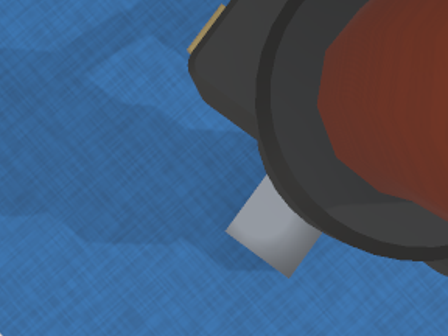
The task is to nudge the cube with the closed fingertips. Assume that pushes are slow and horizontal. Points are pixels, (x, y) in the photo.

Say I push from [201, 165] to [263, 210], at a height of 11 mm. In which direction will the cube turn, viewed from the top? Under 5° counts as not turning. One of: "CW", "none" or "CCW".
none
